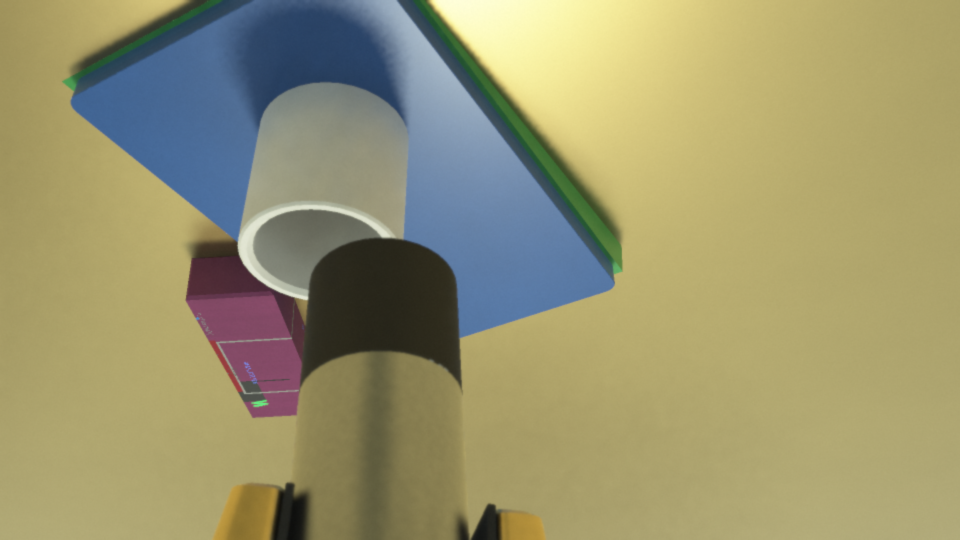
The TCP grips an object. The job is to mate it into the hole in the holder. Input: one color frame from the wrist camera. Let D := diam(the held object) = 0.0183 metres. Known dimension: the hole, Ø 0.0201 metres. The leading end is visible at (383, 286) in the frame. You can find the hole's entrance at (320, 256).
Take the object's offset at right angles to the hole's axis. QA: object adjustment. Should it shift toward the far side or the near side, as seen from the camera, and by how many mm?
Far side, 17 mm
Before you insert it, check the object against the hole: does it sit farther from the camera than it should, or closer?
Closer
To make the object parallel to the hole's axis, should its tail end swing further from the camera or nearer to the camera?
Further
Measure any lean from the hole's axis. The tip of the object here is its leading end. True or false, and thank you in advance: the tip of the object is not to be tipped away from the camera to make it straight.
True
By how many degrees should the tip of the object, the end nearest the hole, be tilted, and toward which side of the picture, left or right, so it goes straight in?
2° to the right
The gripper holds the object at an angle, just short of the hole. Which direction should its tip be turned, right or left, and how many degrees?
Right, 2 degrees
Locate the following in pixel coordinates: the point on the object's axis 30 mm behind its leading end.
(379, 503)
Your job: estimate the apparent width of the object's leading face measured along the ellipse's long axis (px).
147 px
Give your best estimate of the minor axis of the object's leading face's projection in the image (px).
97 px
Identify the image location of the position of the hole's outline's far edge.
(318, 295)
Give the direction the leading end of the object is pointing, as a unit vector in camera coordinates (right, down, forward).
[-0.05, -0.73, 0.68]
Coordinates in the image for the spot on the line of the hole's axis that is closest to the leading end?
(309, 353)
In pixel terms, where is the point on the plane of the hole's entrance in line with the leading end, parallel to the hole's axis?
(390, 185)
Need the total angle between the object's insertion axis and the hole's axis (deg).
6°
